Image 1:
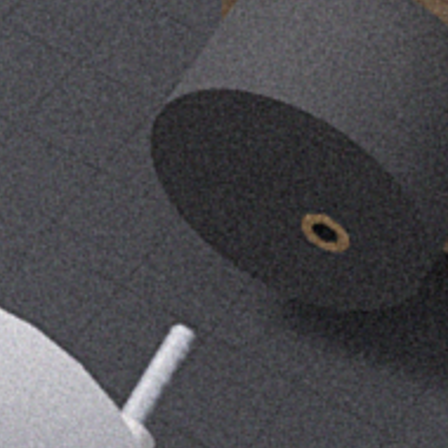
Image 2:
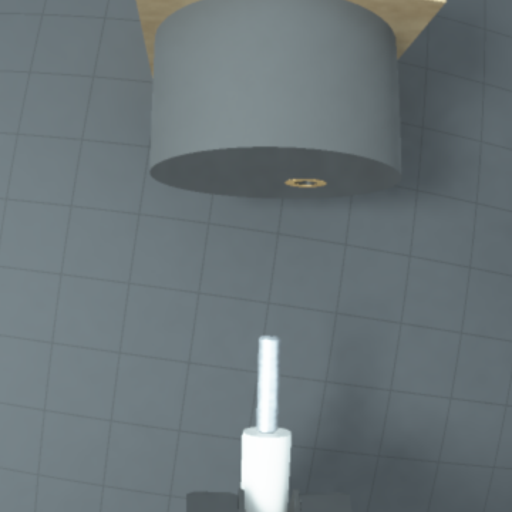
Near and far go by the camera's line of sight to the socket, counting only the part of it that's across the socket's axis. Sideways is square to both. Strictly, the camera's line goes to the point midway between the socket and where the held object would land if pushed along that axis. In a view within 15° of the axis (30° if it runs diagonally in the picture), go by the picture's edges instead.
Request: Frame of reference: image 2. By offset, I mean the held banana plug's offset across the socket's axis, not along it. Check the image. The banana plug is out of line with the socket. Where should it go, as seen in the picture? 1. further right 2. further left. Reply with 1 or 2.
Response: 1
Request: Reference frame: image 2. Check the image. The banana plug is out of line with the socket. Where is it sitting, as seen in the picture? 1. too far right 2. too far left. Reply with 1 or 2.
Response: 2
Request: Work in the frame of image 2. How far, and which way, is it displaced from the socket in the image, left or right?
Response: 6.3 mm left
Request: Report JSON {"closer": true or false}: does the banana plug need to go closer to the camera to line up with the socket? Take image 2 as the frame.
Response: {"closer": false}
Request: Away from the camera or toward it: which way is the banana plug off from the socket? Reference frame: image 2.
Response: toward
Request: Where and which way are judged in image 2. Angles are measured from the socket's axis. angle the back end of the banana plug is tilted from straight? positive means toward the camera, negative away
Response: -2°
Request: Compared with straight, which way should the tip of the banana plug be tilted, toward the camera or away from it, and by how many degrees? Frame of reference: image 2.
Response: Away from the camera, 2°
